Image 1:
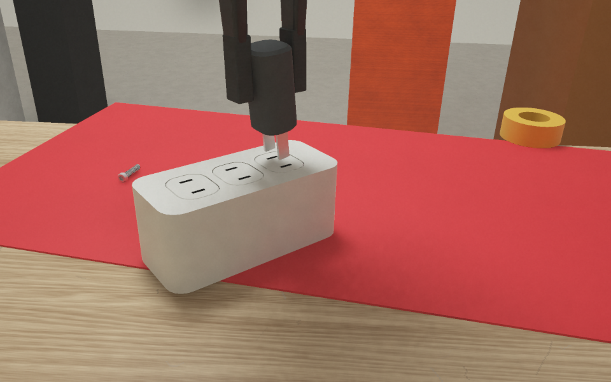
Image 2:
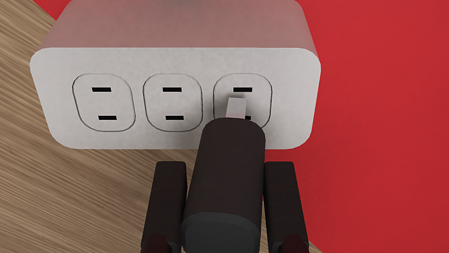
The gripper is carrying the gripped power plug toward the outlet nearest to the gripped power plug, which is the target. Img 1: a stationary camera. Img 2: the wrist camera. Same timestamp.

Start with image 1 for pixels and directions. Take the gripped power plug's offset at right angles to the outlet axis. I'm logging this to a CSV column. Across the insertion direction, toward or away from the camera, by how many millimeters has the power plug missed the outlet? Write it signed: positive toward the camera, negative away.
1.5
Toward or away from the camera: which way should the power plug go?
Away from the camera
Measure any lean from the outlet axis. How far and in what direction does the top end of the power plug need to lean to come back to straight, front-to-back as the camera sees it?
4° away from the camera
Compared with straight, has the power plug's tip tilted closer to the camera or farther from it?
Farther from the camera.
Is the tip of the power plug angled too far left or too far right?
Too far right
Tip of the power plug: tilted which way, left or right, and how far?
5° to the right
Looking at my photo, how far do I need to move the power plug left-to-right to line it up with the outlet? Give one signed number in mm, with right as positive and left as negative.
+1.2 mm
